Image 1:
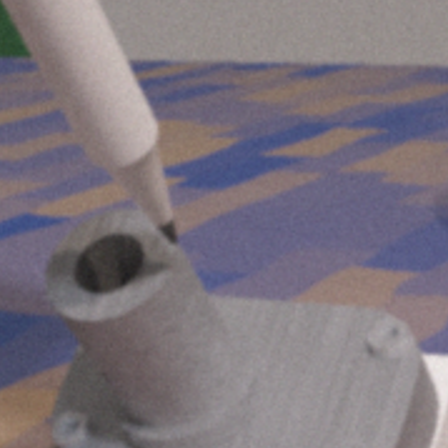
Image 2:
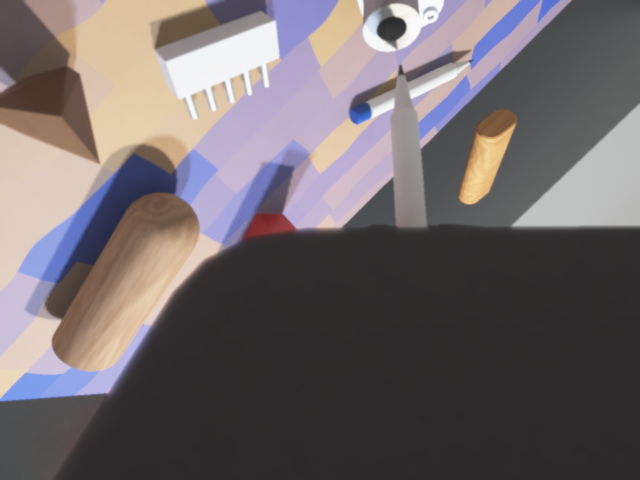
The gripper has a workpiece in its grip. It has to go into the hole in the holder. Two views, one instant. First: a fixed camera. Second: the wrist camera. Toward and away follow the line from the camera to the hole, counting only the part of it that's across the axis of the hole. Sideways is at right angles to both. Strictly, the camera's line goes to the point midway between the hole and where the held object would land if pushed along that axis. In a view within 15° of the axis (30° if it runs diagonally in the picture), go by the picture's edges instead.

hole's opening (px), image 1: (109, 263)
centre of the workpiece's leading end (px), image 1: (174, 241)
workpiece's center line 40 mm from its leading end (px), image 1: (58, 16)
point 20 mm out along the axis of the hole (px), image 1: (45, 165)
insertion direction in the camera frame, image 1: [0.28, 0.55, 0.79]
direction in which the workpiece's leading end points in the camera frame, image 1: [0.23, 0.55, 0.80]
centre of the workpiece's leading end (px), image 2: (400, 65)
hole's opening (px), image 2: (391, 29)
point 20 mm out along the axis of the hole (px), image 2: (394, 80)
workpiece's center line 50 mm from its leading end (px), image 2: (409, 201)
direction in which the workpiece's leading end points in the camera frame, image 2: [0.00, -0.96, 0.26]
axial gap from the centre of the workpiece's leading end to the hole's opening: 5 mm
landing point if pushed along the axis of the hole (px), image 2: (399, 54)
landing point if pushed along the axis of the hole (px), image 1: (187, 264)
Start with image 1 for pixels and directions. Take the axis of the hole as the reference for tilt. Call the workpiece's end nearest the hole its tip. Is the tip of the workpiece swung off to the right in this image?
No.
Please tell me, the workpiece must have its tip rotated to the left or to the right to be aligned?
To the right.
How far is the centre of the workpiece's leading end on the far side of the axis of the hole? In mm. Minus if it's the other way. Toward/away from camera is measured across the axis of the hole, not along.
-7
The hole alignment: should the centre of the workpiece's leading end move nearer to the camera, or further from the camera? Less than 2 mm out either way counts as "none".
further
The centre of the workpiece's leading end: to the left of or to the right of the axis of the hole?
right
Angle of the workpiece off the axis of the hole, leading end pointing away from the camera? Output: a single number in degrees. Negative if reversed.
+2
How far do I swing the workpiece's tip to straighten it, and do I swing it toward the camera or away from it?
2°, toward the camera
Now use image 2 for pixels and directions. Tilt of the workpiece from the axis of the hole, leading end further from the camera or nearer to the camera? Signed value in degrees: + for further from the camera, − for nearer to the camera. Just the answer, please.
-3
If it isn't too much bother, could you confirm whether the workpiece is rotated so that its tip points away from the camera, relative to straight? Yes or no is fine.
No
